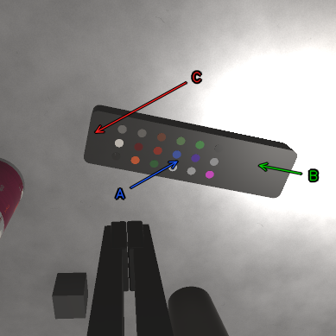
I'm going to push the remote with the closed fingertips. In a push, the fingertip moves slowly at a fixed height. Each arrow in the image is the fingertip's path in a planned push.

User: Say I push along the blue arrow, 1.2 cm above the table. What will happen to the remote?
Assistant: It slides, and turns clockwise by about 10° (seen from above).
